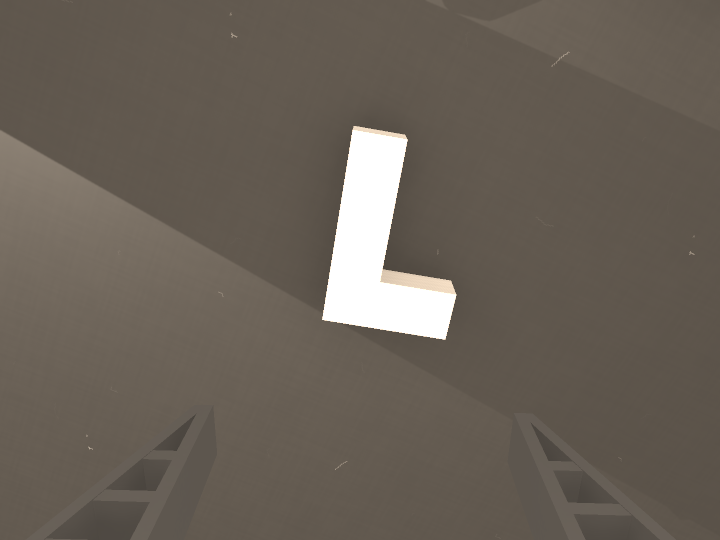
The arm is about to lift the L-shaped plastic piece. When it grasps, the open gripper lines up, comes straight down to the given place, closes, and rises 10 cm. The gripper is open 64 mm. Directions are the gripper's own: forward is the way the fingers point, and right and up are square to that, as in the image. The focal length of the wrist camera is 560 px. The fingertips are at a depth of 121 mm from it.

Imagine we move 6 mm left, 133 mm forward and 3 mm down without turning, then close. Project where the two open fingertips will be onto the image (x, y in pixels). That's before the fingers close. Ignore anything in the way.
(280, 252) and (424, 255)

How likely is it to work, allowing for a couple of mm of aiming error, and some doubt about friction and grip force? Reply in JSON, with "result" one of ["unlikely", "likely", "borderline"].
{"result": "borderline"}

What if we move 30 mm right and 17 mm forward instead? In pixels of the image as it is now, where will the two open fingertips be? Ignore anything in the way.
(354, 391) and (616, 398)

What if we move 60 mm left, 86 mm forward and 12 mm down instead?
(117, 312) and (289, 316)
